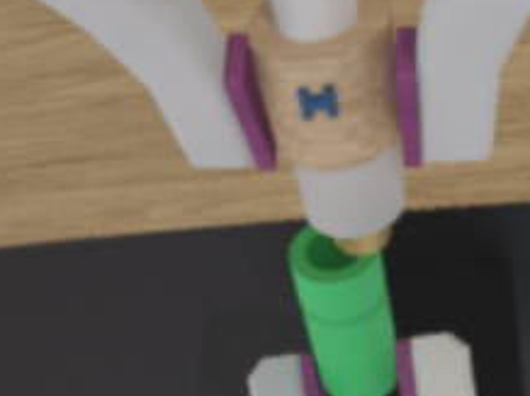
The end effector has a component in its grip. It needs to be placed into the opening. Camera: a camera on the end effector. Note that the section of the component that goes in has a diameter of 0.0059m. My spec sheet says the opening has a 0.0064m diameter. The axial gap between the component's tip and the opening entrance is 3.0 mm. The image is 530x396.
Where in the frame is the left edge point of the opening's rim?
(305, 255)
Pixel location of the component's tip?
(363, 236)
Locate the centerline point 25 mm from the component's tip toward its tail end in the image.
(322, 42)
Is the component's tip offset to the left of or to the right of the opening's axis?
right
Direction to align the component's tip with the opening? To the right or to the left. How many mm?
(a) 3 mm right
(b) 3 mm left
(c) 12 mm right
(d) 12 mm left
b
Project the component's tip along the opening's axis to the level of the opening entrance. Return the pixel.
(366, 255)
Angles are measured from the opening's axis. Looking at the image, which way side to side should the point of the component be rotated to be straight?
Left
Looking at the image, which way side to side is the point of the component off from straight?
Right
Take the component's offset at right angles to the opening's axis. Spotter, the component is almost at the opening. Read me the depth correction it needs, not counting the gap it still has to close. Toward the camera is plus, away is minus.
-2 mm
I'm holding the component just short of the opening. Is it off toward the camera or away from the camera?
It's off toward the camera.
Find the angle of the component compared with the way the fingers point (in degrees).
25°
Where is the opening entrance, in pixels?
(333, 249)
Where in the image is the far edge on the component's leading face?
(359, 217)
